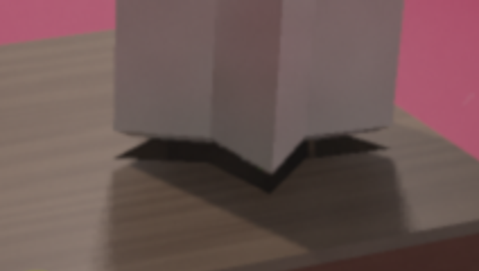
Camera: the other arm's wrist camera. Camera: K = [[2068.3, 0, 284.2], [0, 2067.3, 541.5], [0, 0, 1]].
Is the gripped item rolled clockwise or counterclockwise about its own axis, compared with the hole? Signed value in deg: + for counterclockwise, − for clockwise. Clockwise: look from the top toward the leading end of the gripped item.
0
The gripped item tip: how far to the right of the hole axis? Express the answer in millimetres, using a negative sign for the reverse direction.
0
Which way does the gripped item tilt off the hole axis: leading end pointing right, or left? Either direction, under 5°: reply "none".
none
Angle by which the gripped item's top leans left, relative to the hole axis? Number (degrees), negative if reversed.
-2
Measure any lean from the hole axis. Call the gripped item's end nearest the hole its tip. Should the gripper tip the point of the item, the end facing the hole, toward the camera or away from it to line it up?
Toward the camera
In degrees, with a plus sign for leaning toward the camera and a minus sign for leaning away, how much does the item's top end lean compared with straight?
+3°
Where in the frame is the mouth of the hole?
[246, 136]
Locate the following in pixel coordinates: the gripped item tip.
[246, 117]
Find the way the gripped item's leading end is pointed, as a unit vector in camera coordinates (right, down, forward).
[-0.06, 0.81, 0.58]
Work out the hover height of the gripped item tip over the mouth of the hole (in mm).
3 mm
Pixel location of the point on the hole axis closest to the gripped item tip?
[247, 117]
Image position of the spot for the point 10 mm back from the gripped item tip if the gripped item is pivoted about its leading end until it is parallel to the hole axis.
[248, 47]
